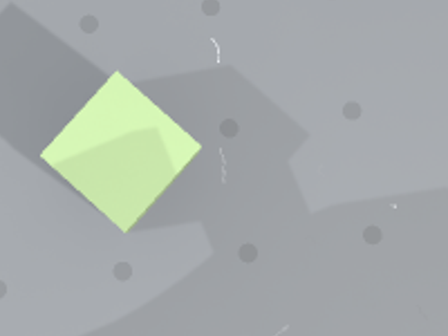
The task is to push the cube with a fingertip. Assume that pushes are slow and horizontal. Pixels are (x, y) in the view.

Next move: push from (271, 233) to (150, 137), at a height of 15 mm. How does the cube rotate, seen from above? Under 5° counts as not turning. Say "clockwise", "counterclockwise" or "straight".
counterclockwise
